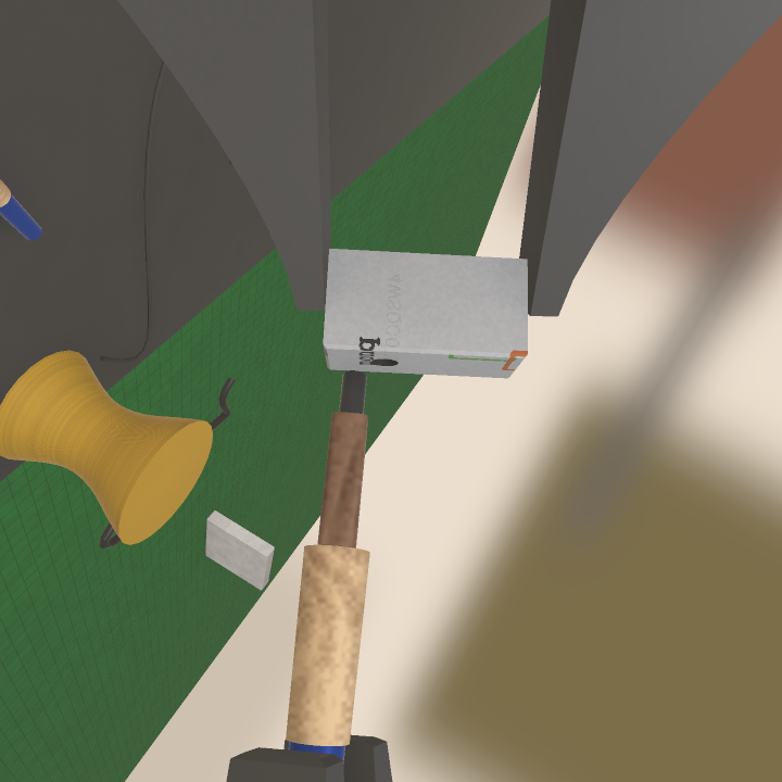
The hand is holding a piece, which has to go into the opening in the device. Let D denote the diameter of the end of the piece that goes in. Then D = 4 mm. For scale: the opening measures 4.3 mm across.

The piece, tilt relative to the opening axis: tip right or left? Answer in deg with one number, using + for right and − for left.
2
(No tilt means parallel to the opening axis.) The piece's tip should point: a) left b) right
a
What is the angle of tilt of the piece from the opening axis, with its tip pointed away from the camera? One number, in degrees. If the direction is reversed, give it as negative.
6
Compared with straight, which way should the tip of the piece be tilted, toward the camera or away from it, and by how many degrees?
Toward the camera, 6°
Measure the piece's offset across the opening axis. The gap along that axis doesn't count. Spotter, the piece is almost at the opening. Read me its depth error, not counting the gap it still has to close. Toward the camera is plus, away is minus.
-3.4 mm
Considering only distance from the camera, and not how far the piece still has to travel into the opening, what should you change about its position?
Move it closer to the camera
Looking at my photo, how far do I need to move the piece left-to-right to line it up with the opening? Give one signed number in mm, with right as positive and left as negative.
+4.7 mm
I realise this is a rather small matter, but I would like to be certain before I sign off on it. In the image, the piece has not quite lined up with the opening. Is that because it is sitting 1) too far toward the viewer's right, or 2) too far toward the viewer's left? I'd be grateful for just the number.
2
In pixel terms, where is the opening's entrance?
(384, 362)
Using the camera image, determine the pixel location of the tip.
(355, 374)
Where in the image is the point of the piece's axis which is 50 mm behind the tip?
(321, 705)
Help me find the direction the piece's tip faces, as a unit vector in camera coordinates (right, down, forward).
[0.08, -0.94, 0.32]
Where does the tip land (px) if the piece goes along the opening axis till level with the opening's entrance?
(355, 366)
